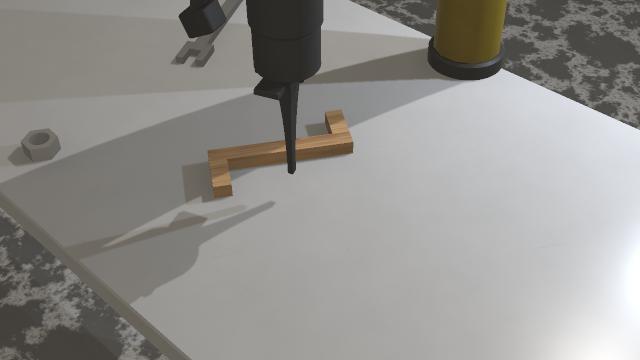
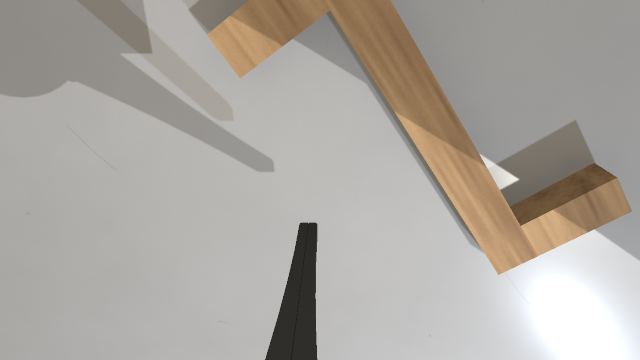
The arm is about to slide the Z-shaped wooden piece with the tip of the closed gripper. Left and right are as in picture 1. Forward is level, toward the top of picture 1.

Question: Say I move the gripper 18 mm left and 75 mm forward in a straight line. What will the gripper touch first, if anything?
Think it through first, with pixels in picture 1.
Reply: Path of the gripper's tip: [291, 172] to [275, 124]
Height above the table: 29 mm to 29 mm
Nothing is in the way.
Answer: Nothing
